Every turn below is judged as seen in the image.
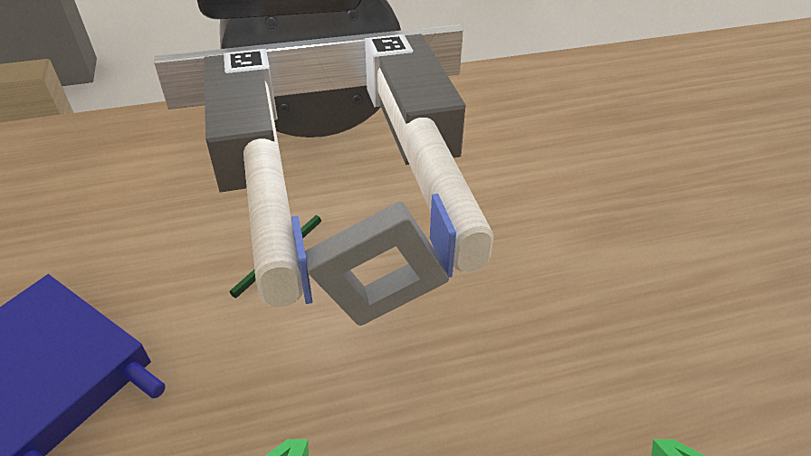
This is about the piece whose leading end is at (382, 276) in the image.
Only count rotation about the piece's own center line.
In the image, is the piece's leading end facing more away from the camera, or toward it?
Toward

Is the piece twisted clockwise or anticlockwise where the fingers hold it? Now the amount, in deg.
Anticlockwise, 25.3°
